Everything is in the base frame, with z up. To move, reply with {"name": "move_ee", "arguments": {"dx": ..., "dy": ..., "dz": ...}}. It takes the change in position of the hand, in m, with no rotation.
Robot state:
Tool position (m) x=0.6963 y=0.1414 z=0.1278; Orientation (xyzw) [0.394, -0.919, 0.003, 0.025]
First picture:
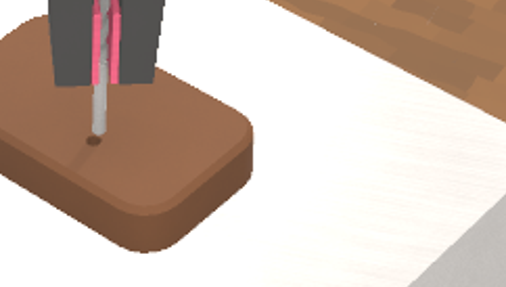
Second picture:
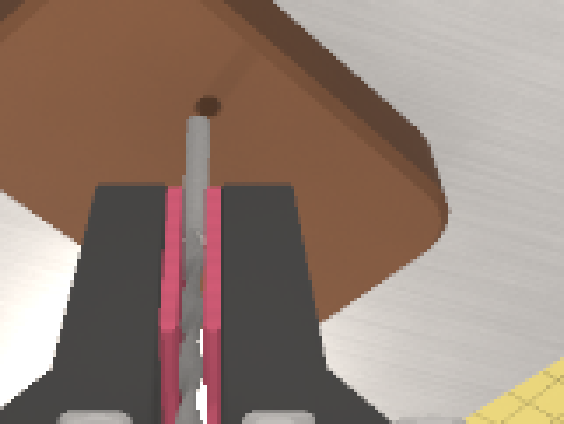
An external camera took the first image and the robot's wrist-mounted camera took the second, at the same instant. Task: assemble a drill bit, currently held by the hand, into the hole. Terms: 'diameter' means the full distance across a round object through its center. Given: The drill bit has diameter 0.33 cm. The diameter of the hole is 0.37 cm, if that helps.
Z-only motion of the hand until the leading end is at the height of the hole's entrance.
{"name": "move_ee", "arguments": {"dx": 0.0000, "dy": 0.0000, "dz": -0.0016}}
